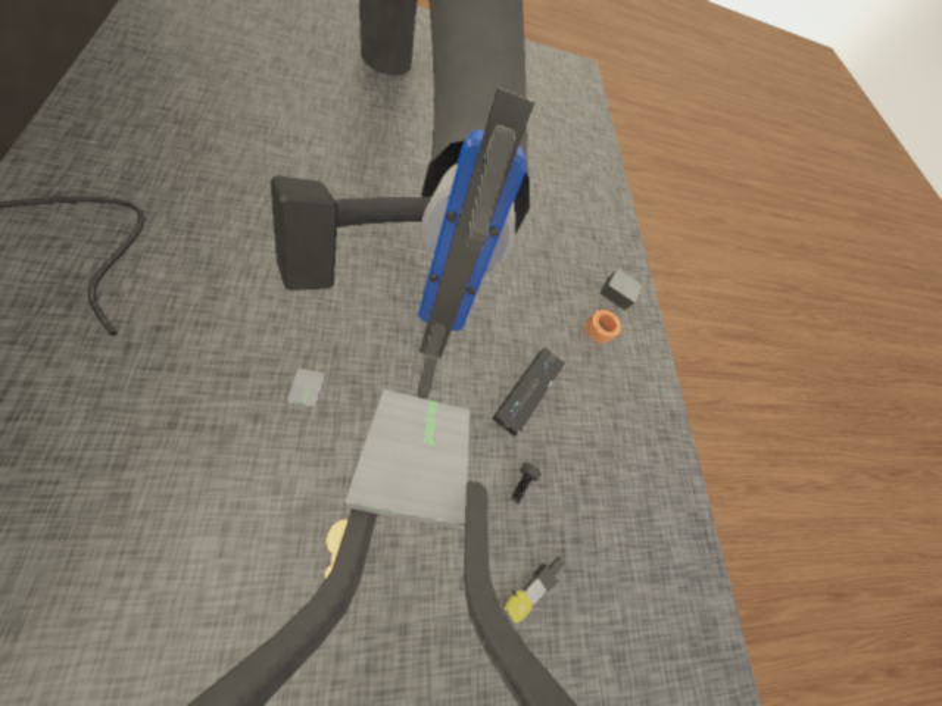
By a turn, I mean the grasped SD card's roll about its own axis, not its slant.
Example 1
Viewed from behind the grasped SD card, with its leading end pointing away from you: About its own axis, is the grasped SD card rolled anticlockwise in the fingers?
No

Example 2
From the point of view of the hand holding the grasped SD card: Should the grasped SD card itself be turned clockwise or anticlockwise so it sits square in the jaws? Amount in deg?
Anticlockwise, 17°

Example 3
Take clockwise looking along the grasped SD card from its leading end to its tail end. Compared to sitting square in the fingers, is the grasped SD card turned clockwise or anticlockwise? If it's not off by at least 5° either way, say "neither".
Anticlockwise

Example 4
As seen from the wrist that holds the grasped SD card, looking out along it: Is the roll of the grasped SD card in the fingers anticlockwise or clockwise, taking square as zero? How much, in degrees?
Clockwise, 17°
